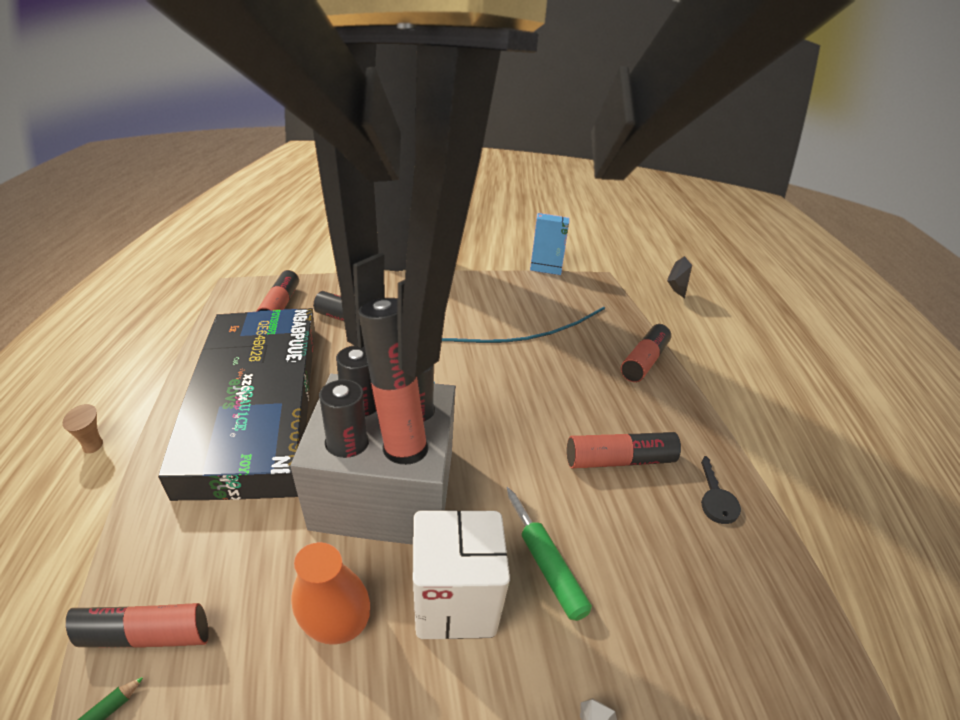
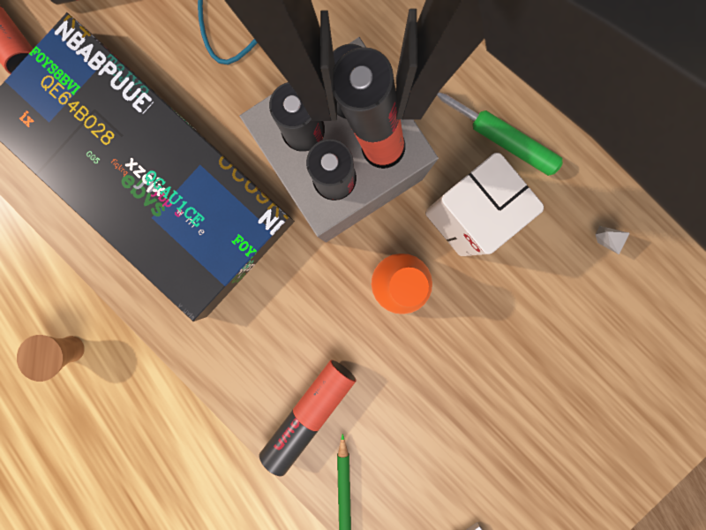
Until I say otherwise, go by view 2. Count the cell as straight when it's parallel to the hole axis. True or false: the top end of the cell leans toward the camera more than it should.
True
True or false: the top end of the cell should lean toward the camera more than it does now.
False
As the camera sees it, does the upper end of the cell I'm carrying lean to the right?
No
